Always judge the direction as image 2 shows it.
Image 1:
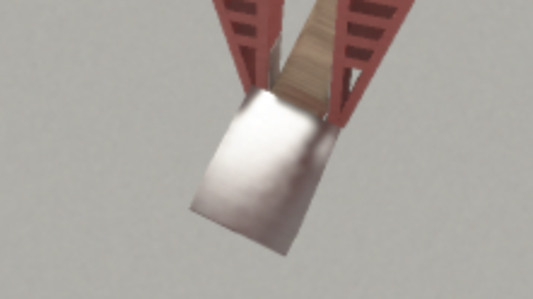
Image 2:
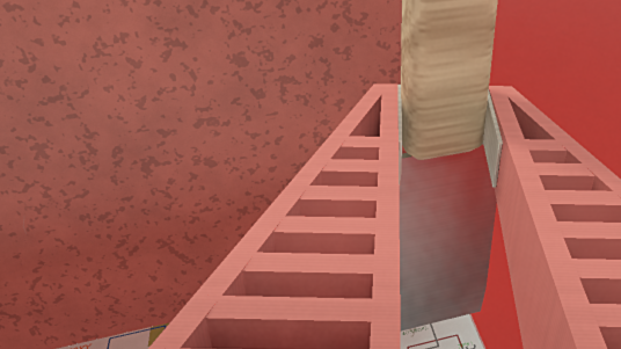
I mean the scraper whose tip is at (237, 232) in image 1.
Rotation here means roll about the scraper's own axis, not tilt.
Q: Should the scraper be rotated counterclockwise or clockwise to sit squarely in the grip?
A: Clockwise
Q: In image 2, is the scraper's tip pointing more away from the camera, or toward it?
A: Away
